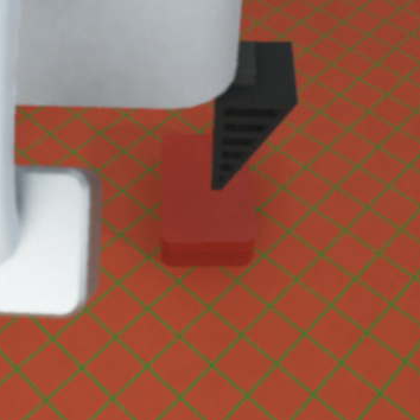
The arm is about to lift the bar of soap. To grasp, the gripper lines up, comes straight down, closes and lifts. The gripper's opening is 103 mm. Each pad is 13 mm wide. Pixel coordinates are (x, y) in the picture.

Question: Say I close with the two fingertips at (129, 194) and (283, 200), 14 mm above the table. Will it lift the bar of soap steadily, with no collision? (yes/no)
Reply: yes
